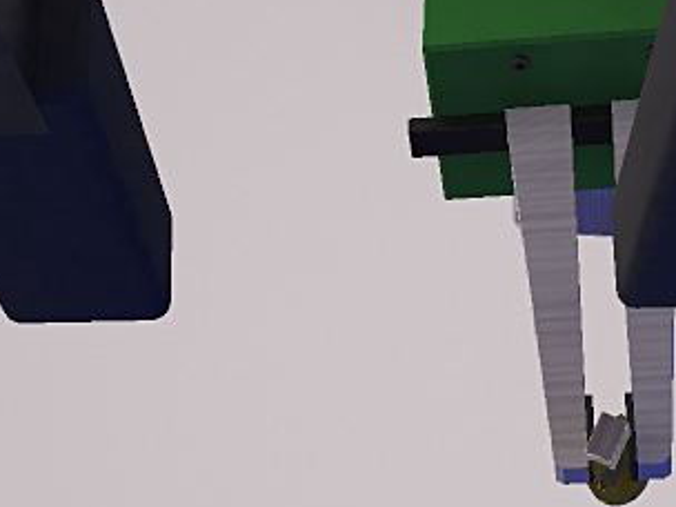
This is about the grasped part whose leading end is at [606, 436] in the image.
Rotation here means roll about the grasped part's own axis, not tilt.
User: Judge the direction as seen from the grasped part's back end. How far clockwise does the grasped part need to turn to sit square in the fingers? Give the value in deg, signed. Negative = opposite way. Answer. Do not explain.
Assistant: 27

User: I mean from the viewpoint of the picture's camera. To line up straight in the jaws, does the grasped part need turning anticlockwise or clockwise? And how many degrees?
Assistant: 27° anticlockwise

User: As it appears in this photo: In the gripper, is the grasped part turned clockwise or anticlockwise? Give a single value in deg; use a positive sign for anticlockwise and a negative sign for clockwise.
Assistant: -27
